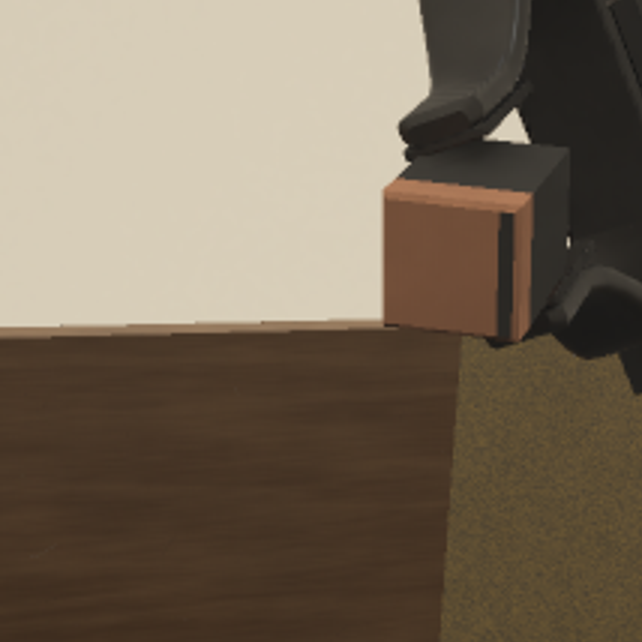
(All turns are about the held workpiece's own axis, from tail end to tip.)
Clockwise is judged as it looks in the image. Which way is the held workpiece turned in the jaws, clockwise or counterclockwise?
Clockwise

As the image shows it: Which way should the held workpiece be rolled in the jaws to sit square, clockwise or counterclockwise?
Counterclockwise

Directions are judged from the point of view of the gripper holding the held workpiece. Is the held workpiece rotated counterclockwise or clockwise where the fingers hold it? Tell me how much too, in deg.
Counterclockwise, 24 degrees

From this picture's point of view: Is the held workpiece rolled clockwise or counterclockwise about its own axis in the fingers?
Clockwise
